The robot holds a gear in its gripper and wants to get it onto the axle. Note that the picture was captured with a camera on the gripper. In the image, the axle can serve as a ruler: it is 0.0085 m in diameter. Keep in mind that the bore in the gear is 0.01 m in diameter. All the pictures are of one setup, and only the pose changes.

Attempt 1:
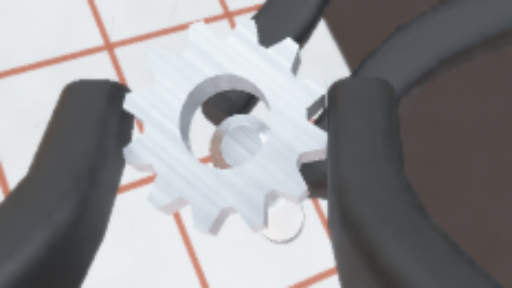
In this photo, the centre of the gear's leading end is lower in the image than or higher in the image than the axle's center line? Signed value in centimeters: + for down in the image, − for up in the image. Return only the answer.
0.0
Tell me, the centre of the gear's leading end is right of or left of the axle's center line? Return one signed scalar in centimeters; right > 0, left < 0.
0.0
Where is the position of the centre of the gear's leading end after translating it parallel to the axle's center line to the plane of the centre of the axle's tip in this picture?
(239, 145)

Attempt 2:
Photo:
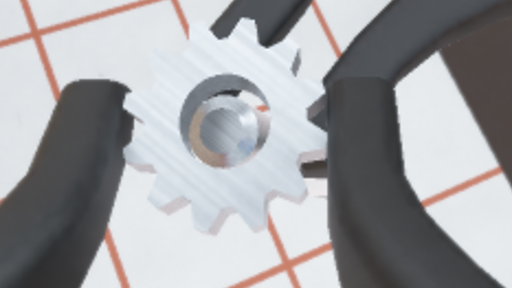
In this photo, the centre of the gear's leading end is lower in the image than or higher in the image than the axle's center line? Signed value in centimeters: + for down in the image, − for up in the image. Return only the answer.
0.0
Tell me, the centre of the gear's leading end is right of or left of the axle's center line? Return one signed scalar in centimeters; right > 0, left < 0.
+0.2
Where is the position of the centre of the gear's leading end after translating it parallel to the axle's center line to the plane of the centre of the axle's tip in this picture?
(236, 134)

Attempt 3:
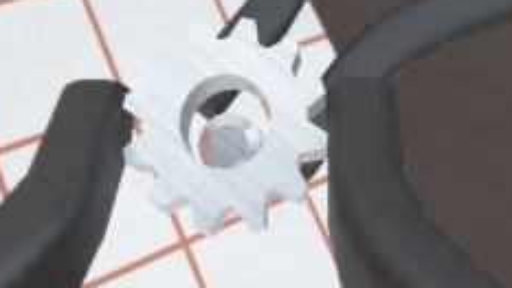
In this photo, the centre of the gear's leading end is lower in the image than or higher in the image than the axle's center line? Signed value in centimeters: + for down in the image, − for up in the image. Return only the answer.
-0.1
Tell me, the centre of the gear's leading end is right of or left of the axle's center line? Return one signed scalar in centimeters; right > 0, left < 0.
+0.1
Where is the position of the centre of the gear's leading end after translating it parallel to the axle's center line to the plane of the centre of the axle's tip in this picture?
(238, 140)

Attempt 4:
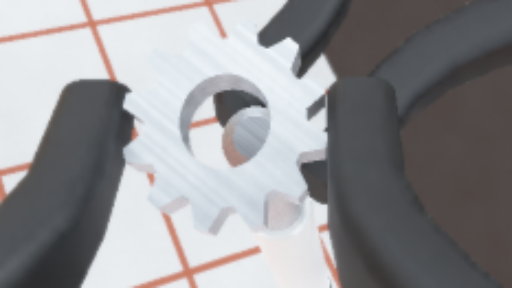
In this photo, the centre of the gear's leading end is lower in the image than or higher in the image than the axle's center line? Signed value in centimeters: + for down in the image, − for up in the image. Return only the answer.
+0.2
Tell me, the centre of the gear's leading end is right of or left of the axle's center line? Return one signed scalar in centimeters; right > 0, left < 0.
-0.2
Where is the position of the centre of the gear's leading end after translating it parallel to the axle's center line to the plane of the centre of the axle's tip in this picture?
(241, 154)

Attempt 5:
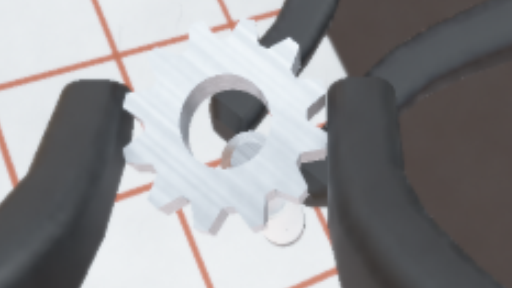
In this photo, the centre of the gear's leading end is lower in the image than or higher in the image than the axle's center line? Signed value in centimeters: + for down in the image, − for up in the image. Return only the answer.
0.0
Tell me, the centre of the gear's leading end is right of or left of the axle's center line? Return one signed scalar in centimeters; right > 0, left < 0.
0.0
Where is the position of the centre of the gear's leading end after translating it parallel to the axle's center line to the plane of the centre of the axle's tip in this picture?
(247, 161)

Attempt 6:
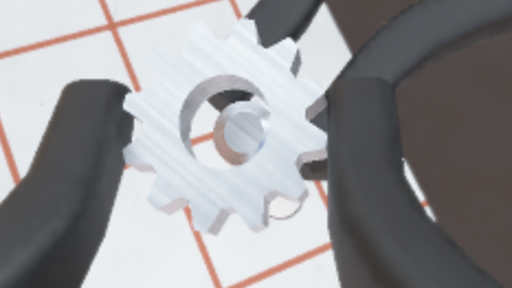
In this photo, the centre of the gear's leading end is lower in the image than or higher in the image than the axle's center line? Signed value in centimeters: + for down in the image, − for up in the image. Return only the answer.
+0.2
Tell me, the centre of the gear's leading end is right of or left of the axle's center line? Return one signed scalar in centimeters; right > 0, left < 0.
0.0
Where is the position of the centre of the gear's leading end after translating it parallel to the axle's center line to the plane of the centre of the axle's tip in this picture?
(243, 147)

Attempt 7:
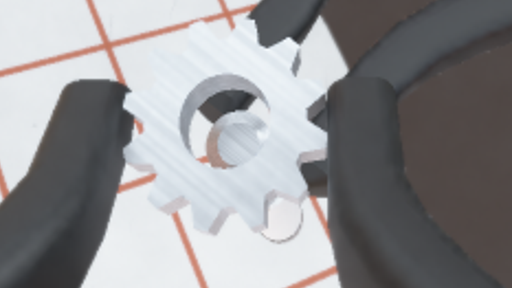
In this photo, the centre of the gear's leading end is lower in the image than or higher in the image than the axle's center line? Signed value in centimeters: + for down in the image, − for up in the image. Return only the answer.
0.0
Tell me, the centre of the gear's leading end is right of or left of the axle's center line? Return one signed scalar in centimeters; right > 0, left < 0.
0.0
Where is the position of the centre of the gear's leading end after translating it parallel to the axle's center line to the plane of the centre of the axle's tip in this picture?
(238, 144)

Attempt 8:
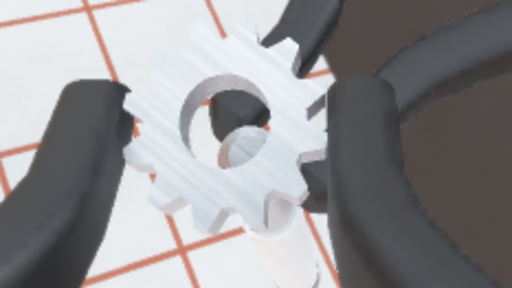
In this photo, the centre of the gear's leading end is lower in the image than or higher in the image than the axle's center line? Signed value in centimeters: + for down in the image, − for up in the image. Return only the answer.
+0.2
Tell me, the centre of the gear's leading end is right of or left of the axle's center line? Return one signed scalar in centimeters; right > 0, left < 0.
0.0
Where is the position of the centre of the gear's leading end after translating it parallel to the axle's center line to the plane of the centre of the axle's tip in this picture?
(249, 171)
